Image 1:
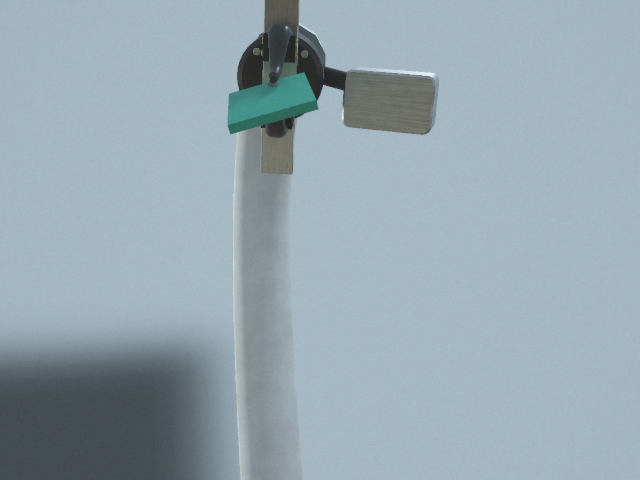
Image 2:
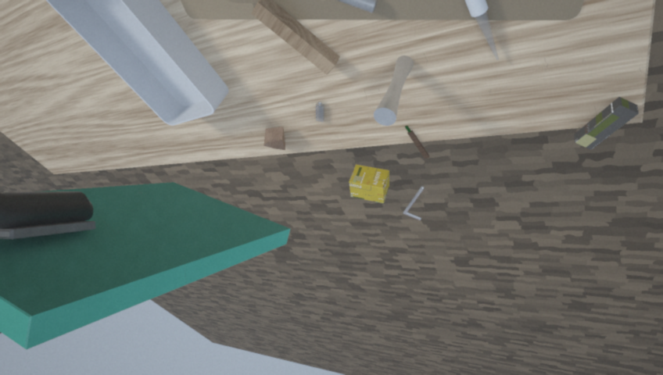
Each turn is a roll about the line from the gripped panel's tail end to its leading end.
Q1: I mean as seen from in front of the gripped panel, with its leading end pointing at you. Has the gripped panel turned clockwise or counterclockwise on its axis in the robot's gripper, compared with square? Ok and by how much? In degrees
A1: 18 degrees counterclockwise
